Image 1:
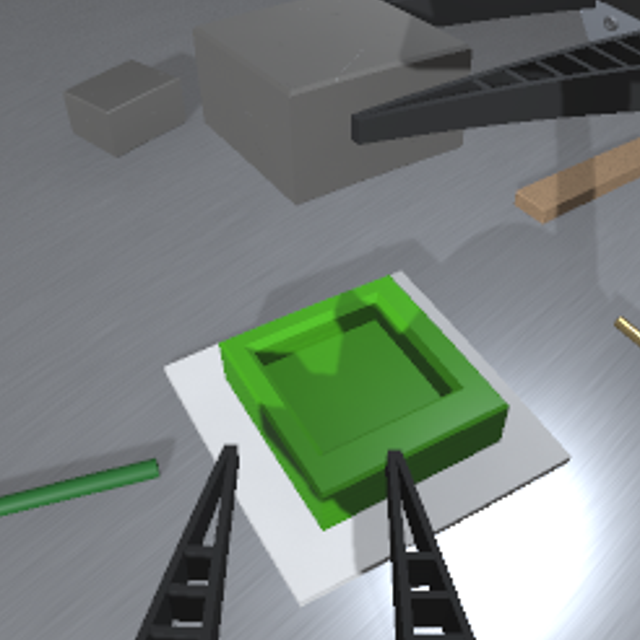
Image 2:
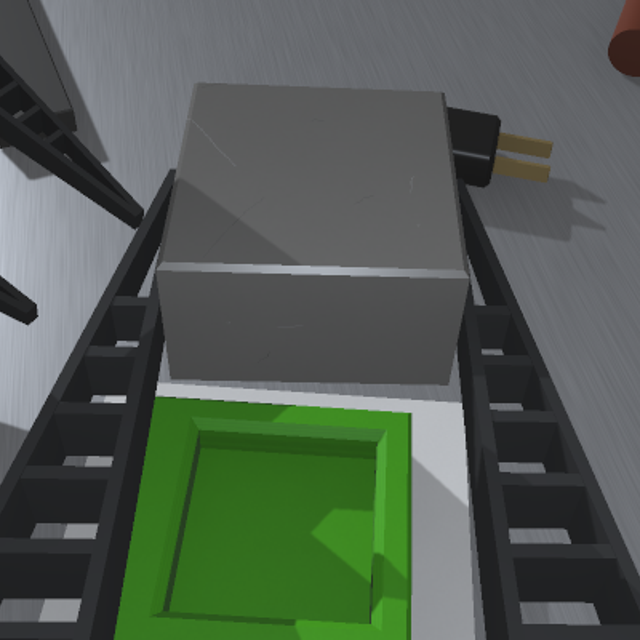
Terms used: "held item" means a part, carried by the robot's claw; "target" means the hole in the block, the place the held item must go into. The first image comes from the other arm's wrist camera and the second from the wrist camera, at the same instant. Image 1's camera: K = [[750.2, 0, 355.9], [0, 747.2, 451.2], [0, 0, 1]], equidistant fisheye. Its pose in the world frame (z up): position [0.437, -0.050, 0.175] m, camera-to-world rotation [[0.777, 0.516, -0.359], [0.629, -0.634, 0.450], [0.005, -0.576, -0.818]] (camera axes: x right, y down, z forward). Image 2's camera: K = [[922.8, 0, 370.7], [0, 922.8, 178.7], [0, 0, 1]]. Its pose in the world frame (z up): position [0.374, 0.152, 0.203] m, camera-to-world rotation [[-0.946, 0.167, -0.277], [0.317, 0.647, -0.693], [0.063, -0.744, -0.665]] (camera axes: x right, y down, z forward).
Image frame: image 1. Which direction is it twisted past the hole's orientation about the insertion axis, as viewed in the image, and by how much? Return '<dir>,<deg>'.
counterclockwise,3
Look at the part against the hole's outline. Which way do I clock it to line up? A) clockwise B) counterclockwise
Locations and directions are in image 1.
A
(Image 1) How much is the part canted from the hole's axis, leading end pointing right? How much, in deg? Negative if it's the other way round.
0
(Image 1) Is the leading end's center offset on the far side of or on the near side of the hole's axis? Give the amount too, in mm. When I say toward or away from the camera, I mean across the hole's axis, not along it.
3.9 mm to the far side
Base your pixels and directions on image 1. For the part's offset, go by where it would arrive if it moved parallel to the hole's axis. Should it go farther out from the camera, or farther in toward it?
Farther in toward the camera, 3.9 mm.
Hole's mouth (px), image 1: (351, 366)
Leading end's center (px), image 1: (329, 134)
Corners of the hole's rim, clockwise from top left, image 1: (253, 347), (376, 297), (454, 386), (322, 448)
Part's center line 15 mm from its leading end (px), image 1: (328, 72)
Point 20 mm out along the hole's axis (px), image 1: (351, 314)
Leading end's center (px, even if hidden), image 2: (314, 282)
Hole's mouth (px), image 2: (278, 514)
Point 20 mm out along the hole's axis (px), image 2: (278, 463)
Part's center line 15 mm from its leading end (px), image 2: (316, 215)
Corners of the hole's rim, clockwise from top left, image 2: (198, 424), (377, 436), (371, 620), (161, 606)
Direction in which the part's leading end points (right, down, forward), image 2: [-0.06, 0.74, 0.67]
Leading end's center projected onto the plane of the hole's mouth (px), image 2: (306, 507)
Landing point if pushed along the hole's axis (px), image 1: (334, 355)
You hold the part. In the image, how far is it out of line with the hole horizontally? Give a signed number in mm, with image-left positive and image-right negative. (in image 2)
-5.9 mm
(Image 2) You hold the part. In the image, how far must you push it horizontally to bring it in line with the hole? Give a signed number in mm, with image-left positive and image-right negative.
+5.9 mm
